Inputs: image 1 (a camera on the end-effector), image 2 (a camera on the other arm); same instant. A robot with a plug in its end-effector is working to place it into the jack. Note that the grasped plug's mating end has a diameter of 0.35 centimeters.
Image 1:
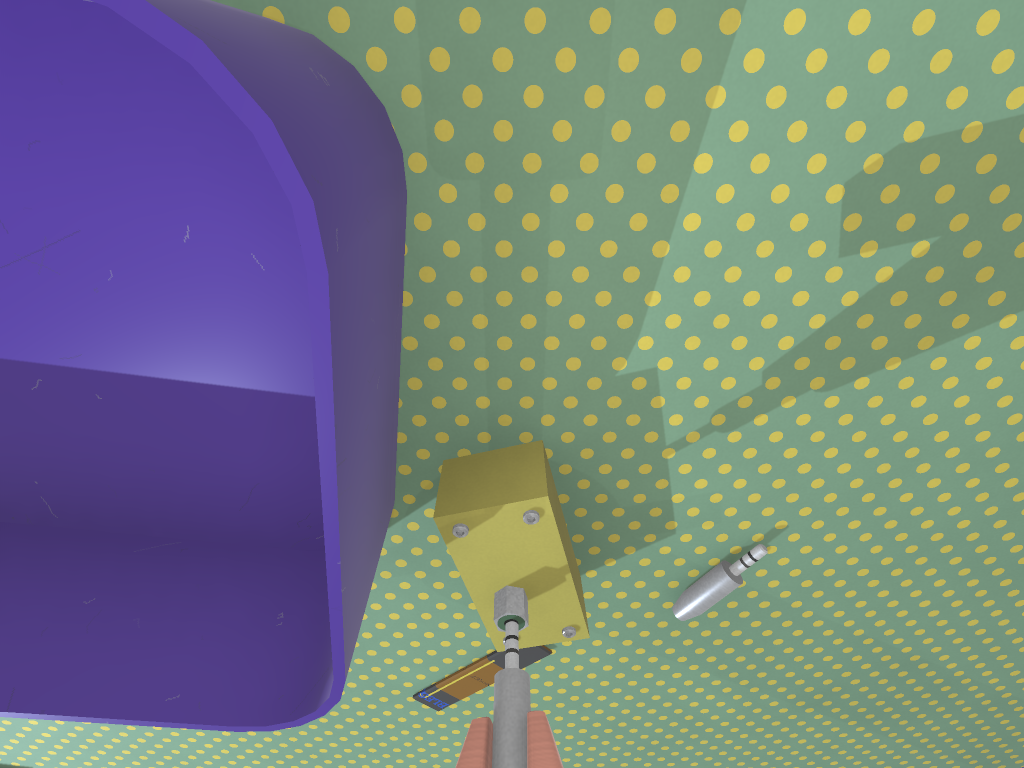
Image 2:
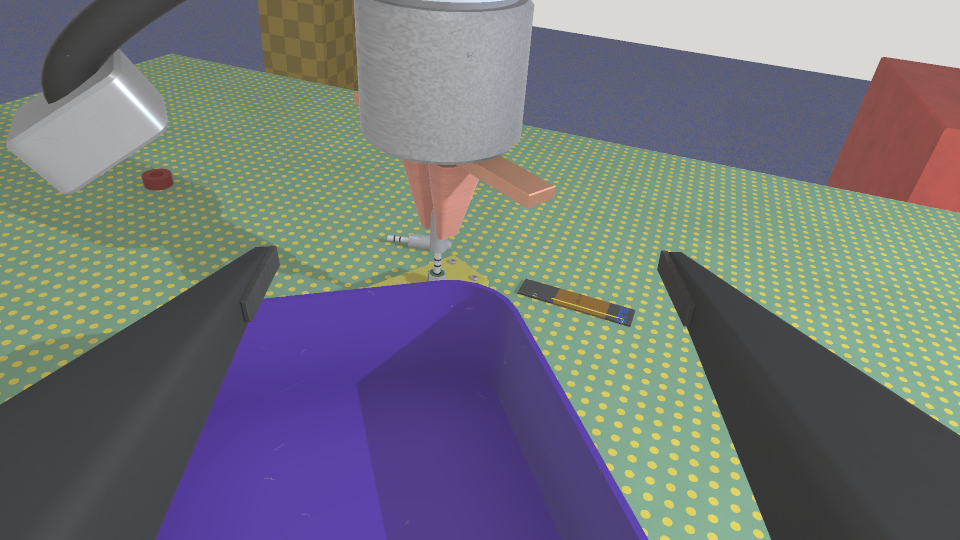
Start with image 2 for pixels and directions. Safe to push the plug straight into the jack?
Yes. It's lined up and straight, so slide it straight in.
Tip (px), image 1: (511, 623)
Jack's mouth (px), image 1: (511, 623)
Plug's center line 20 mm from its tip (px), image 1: (512, 704)
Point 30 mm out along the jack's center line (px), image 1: (512, 753)
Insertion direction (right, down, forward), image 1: [-0.01, -0.52, 0.86]
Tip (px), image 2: (436, 272)
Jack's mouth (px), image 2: (437, 272)
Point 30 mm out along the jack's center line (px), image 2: (440, 220)
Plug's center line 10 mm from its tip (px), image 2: (437, 255)
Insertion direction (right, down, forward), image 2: [-0.08, 0.84, 0.54]
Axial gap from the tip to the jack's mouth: 0.2 mm
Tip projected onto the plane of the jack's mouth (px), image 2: (436, 272)
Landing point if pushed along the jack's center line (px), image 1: (511, 623)

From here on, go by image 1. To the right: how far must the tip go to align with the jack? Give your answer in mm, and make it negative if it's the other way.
-0.2
